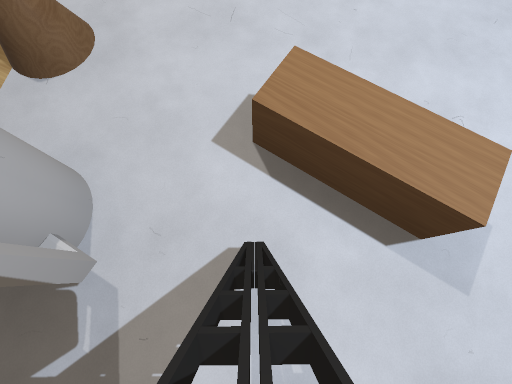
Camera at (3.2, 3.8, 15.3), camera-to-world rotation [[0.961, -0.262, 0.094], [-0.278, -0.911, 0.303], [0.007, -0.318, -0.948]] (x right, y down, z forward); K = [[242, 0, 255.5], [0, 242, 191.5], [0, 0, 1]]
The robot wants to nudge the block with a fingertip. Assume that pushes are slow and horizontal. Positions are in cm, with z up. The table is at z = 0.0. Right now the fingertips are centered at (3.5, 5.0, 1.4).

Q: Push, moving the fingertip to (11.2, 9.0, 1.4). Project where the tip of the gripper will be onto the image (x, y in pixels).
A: (352, 153)

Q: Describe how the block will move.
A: It slides along with almost no turn.

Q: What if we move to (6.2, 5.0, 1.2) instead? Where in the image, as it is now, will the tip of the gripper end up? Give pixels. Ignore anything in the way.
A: (297, 236)

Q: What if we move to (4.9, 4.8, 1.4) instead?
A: (278, 247)

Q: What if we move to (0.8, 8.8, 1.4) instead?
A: (193, 200)
